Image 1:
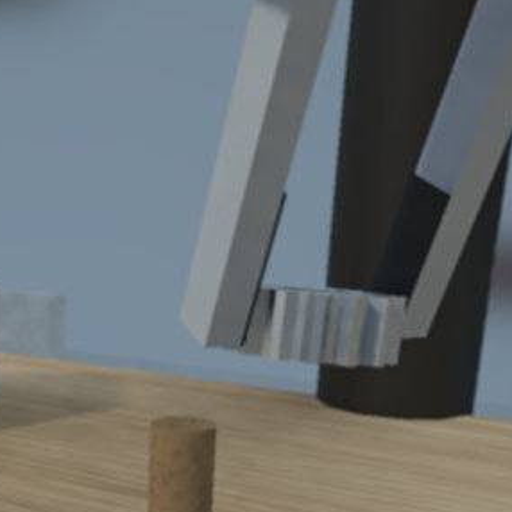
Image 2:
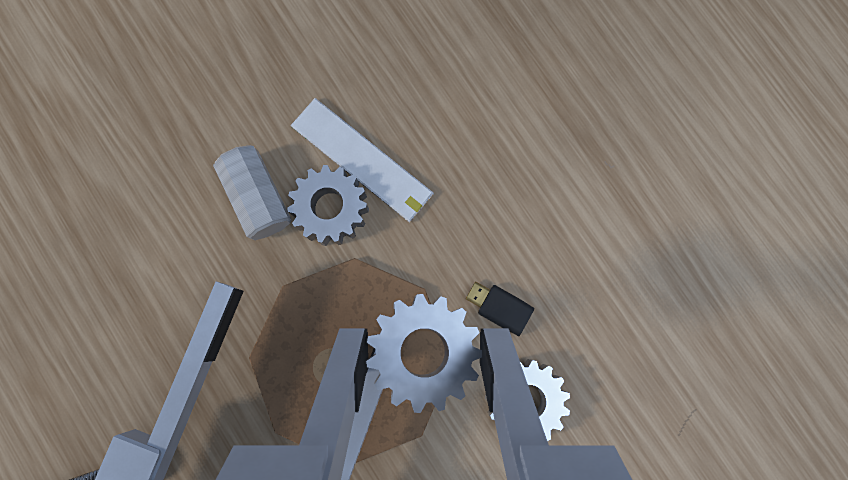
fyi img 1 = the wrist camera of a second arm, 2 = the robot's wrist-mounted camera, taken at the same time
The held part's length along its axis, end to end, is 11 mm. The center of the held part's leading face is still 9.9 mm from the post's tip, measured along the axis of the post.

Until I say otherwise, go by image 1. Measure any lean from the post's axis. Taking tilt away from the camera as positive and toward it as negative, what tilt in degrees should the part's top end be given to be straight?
-3°
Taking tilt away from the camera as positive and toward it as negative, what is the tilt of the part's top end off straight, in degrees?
+3°
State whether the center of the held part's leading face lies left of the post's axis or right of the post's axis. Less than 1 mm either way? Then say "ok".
Right
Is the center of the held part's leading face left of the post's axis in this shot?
No
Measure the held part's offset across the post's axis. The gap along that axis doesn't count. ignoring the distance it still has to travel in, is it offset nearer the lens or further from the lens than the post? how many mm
further from the lens, 18 mm
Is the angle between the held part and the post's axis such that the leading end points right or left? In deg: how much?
Left, 3°
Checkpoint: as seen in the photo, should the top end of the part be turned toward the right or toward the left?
left
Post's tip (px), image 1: [183, 423]
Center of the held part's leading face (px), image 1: [306, 353]
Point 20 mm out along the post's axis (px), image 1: [188, 305]
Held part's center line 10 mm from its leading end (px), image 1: [313, 297]
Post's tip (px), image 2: [331, 367]
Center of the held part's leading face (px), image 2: [422, 351]
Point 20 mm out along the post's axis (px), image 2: [320, 372]
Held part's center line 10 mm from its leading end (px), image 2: [424, 352]
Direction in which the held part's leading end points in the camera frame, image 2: [-0.07, 0.14, 0.99]
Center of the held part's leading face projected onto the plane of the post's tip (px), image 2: [422, 349]
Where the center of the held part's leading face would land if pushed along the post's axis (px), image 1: [302, 406]
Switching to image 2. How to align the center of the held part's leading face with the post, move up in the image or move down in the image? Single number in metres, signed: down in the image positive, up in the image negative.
0.005
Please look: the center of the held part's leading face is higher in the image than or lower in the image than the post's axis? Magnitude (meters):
Higher, 0.005 m
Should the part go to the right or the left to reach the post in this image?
The left
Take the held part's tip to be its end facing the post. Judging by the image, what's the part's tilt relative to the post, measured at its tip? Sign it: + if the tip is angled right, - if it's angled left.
-4°
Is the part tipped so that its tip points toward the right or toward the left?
Its tip points toward the left.
